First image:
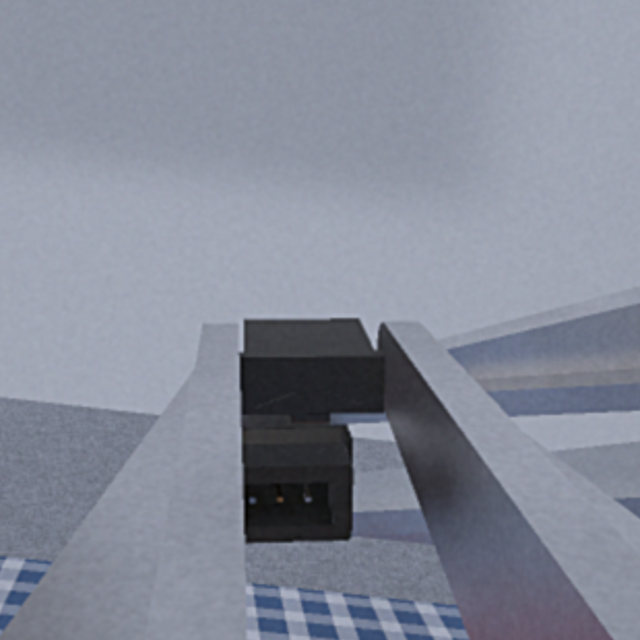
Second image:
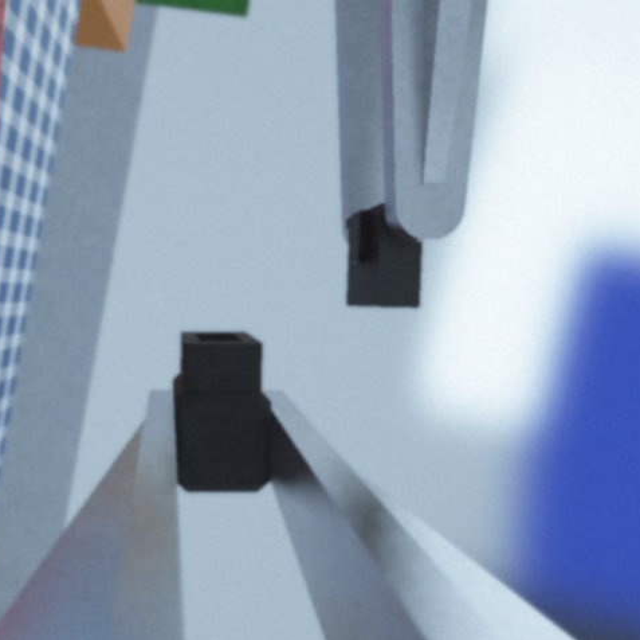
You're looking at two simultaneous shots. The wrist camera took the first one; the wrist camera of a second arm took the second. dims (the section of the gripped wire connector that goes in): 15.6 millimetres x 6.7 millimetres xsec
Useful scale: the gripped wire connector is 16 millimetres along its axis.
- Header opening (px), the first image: (281,505)
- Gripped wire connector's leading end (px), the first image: (300,341)
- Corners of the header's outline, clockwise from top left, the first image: (227,484), (335,481), (334,525), (227,527)
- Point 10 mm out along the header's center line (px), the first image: (287,543)
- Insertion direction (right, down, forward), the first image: [-0.02, -0.24, 0.97]
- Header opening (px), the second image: (217,336)
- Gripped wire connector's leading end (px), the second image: (380,307)
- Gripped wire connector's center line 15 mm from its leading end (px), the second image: (383,218)
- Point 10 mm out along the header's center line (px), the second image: (217,279)
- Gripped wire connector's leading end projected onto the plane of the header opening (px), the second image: (379,337)
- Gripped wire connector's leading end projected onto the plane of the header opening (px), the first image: (296,329)

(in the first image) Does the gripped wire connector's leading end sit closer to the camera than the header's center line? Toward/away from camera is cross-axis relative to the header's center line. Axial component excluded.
Yes

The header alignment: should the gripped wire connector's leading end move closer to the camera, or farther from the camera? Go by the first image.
Farther

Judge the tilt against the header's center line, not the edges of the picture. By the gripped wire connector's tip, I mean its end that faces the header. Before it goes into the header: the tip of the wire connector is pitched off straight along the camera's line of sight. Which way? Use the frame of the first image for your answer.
Away from the lens

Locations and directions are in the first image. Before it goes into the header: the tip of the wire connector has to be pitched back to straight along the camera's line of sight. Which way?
Toward the lens

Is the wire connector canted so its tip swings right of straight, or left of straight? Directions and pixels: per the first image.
Right

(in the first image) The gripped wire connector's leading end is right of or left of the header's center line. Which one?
Right

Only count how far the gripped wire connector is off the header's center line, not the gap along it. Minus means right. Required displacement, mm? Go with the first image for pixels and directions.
8.0 mm

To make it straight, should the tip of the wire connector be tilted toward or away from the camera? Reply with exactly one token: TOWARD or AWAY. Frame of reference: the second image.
AWAY

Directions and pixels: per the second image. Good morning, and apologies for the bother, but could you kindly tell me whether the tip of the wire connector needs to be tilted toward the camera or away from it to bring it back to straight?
Away
